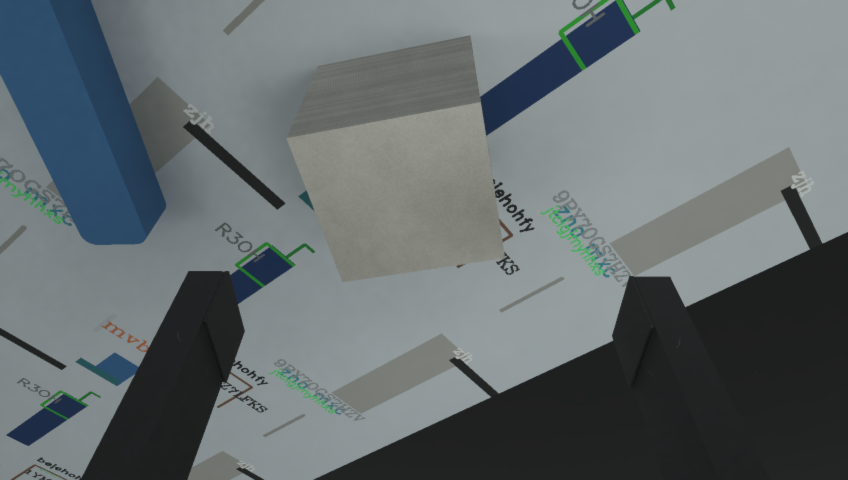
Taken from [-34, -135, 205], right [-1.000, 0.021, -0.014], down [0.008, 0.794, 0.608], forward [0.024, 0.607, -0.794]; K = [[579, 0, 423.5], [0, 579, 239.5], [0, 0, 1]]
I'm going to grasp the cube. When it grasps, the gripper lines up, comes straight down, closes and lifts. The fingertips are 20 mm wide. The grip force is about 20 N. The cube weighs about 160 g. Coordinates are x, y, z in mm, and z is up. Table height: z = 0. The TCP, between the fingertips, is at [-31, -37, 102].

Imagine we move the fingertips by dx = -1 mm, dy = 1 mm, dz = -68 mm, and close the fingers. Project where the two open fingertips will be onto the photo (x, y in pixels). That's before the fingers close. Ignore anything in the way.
[295, 165] and [571, 168]

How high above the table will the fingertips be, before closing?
34 mm

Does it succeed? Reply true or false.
true
